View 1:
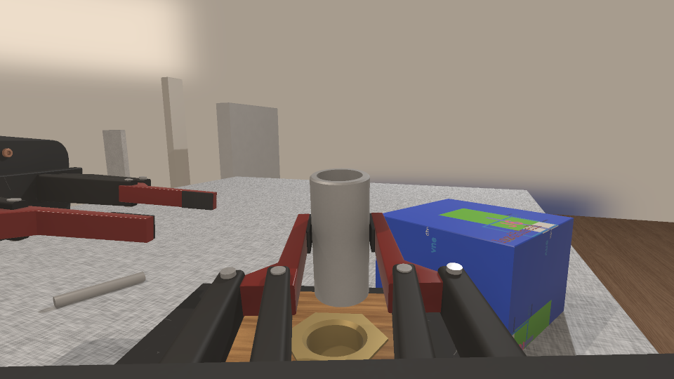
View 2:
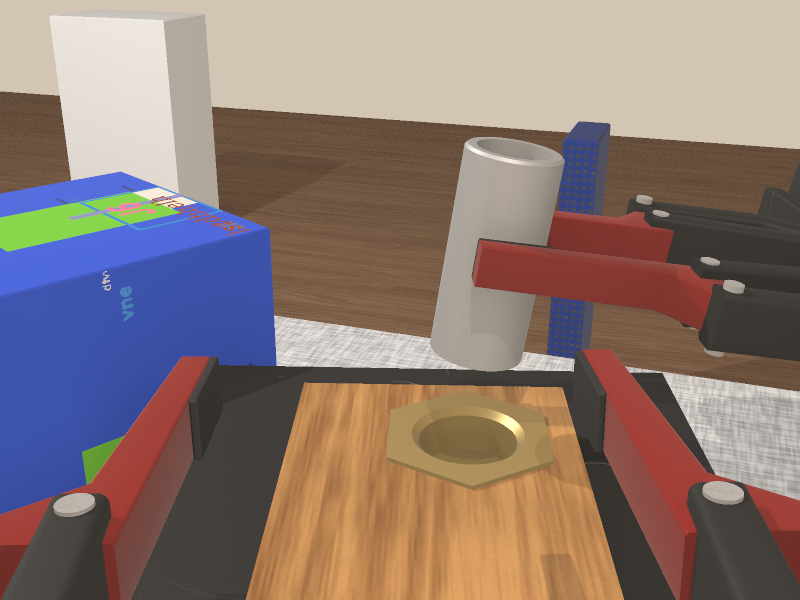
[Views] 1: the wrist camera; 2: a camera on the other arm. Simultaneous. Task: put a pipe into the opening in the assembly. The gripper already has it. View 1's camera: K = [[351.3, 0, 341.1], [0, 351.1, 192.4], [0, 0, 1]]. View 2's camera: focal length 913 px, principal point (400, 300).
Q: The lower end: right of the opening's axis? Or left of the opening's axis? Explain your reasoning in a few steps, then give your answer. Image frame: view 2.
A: Lower end at (475, 349), opening at (468, 433)
Gap along the axis ≈ 24.1 mm
Pushed straight in, it lands at (472, 427)
Its miss has a component of 4.1 px right
Scale that way ≈ 3.61 px/mm
Offset = 4.1 / 3.61 = 1.1 mm
Answer: right
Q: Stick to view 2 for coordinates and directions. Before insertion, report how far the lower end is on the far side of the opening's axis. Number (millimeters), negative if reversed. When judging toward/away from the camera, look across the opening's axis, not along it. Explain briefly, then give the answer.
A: View 2: lower end at (475, 349), opening at (468, 433)
View 1: lower end at (341, 290), opening at (334, 336)
Let g be the gap along the axis, d the offset away from view 2's camera, and s the offset to the right in view 2
s ≈ 1.1 mm
In view 2 it looks 22.6 mm out along the axis: 0.86 g + 0.51 d = 22.6
In view 1 it looks 3.4 mm across the axis (right is positive): 0.99 d - 0.16 s = 3.4
Solving: g = 24.1 mm, d = 3.6 mm
Answer: 3.6
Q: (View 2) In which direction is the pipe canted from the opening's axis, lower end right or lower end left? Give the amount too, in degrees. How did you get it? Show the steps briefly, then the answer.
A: Lower end at (475, 349)
50 mm back along its center line: (511, 170)
If it were straight, that would be at (483, 167)
The difference has a component of 28.0 px right
At about 4.04 px/mm, that's 28.0 / 4.04 = 6.9 mm
Its top leans asin(6.9 / 50) = 8° that way, so its lower end points left
Answer: left, 8°
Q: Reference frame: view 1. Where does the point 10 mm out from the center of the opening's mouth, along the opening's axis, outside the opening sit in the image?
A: (334, 317)
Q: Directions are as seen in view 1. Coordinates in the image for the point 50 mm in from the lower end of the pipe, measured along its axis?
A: (339, 187)
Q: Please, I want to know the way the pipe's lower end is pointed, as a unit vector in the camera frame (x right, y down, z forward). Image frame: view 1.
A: [0.02, 0.95, 0.30]
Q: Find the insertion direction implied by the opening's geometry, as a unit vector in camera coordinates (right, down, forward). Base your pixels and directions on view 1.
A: [0.01, 0.99, 0.17]
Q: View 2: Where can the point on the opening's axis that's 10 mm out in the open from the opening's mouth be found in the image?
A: (469, 401)
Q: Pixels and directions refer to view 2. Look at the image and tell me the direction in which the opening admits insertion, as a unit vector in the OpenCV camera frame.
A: [-0.01, 0.92, 0.38]
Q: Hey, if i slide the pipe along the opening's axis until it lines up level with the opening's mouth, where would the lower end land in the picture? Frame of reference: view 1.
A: (341, 338)
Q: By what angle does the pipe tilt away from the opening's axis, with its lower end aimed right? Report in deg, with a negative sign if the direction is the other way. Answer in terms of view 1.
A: 1
